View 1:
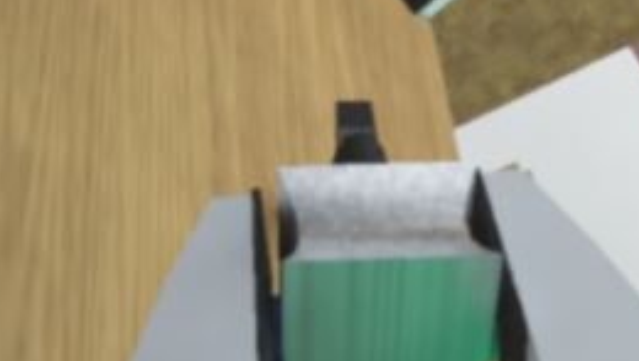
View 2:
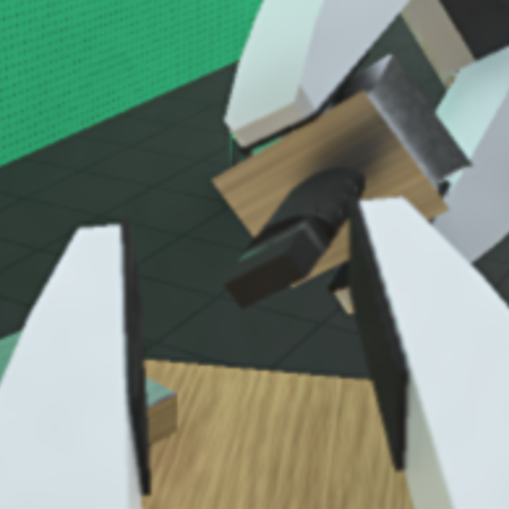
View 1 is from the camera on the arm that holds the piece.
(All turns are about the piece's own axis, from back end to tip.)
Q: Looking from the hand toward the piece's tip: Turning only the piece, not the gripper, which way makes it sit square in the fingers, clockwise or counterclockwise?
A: counterclockwise
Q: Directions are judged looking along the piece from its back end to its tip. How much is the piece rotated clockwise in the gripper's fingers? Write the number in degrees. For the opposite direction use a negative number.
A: 5
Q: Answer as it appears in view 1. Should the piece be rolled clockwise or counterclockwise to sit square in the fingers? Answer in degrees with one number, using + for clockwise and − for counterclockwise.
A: -5
